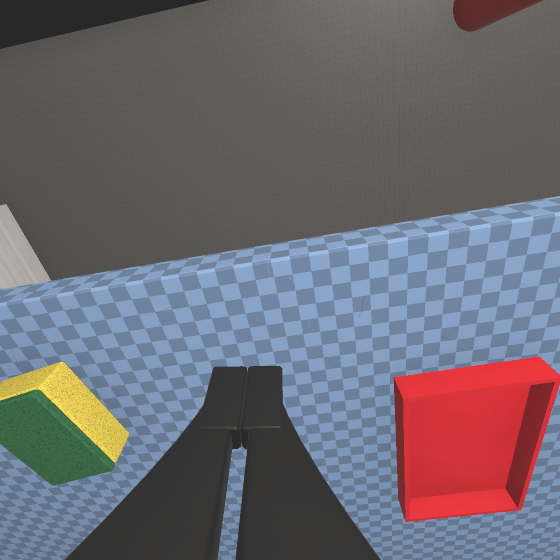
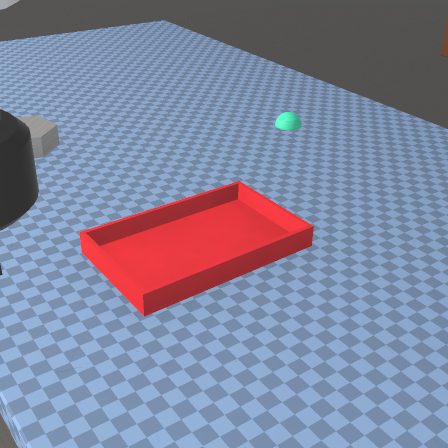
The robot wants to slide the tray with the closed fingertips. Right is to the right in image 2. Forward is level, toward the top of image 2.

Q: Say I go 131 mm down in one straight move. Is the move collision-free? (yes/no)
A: no
